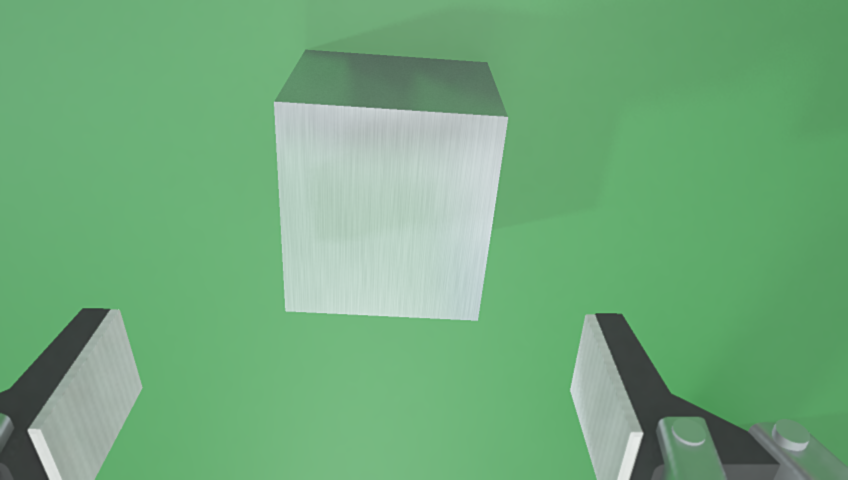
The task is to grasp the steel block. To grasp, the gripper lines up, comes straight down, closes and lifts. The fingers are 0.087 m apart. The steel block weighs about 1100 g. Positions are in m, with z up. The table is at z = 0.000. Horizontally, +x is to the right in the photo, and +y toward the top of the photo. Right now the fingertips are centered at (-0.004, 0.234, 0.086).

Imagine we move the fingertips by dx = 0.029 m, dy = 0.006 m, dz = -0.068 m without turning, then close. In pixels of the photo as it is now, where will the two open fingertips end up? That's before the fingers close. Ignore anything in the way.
(322, 172) and (625, 177)

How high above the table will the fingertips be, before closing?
0.019 m

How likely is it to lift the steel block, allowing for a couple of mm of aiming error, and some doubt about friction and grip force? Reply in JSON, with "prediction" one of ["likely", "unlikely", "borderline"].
{"prediction": "unlikely"}

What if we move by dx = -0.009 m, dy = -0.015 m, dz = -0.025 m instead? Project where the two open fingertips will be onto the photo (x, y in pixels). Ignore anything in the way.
(150, 329) and (508, 332)

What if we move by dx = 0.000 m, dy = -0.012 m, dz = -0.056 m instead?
(220, 250) and (527, 254)
